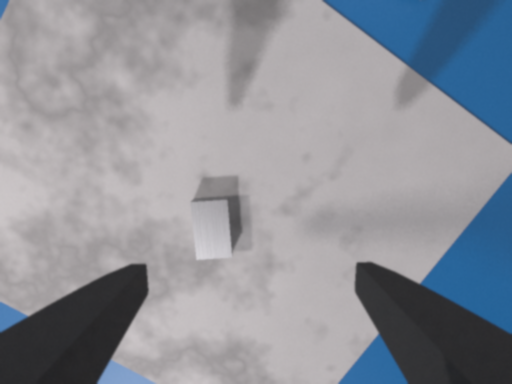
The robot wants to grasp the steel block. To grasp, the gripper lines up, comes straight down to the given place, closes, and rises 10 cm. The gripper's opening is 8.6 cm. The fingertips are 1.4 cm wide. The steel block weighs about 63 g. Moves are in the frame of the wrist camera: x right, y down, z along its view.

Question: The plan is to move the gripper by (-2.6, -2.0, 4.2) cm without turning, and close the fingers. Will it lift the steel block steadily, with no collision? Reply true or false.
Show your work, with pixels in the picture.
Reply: Open fingertips: (127, 219) and (282, 218)
Their height above the table: 1.8 cm
Way in: clear.
Between the pads: nothing. They close 0.8 cm short of it.
Answer: false

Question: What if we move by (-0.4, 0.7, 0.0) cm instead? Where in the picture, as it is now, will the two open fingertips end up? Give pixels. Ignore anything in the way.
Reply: (137, 293) and (344, 291)

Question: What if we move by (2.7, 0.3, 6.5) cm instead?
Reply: (228, 254) and (364, 252)
